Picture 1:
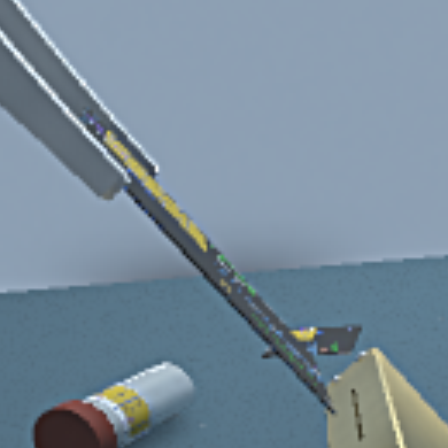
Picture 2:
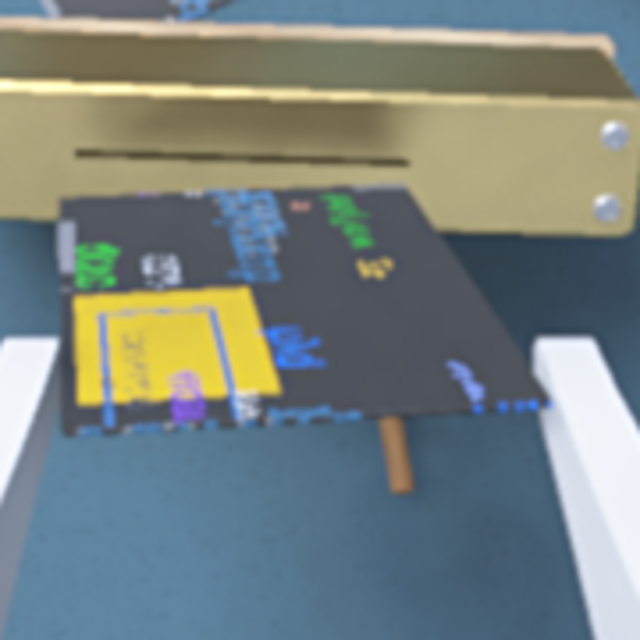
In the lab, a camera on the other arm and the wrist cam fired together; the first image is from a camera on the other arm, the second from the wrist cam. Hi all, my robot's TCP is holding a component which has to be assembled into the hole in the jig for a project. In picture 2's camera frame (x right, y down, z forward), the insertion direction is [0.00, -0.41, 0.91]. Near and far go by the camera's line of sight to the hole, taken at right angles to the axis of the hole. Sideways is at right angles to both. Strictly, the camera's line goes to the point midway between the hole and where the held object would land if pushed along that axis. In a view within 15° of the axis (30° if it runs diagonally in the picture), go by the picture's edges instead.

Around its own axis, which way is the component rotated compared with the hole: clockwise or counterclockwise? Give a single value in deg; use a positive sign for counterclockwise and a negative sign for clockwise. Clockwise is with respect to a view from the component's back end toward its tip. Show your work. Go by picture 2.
Across its tip, its midline runs from (68, 199) to (395, 185)
Matched to the hole, that would run from (68, 194) to (395, 190)
So it's rolled about 2° counterclockwise
So: 2
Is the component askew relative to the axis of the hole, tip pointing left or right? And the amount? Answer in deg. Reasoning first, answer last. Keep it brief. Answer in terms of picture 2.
Tip at (233, 192)
50 mm back along its center line: (272, 304)
If it were straight, that would be at (220, 318)
The difference has a component of 50.5 px right
At about 7.8 px/mm, that's 50.5 / 7.8 = 6.5 mm
Its back end leans asin(6.5 / 50) = 7° that way, so its tip points left
So: Left, 7°
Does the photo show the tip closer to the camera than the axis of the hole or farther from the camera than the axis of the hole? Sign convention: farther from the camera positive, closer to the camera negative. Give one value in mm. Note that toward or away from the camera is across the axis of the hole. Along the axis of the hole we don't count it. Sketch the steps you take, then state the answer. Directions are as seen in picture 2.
Picture 2: tip at (233, 192), hole at (242, 158)
Picture 1: tip at (322, 382), hole at (356, 412)
Let g be the gap along the axis, d the offset away from picture 2's camera, and s the offset to the right in picture 2
s ≈ -0.8 mm
In picture 2 it looks 5.3 mm out along the axis: 0.31 g + 0.95 d = 5.3
In picture 1 it looks 12.4 mm out along the axis: 0.98 g + 0.05 d - 0.21 s = 12.4
Solving: g = 12.4 mm, d = 1.5 mm
So: 1.5
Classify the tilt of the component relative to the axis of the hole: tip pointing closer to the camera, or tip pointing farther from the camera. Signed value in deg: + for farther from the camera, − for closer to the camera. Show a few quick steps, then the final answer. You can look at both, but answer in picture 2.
Tip at (233, 192)
50 mm back along its center line: (272, 304)
If it were straight, that would be at (220, 318)
The difference has a component of 18.7 px closer to the camera
At about 7.17 px/mm, that's 18.7 / 7.17 = 2.6 mm
Its back end leans asin(2.6 / 50) = 3° that way, so its tip points farther from the camera
So: 3
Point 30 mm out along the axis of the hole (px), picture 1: (281, 332)
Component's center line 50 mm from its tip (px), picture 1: (191, 240)
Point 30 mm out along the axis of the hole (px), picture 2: (235, 221)
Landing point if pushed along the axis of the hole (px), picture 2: (236, 167)
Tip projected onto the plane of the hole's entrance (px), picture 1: (352, 414)
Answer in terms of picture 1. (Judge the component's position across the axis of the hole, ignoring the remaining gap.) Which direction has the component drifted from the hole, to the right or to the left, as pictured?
It has drifted to the left.
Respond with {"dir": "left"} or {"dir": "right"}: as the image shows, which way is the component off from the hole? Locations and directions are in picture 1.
{"dir": "left"}
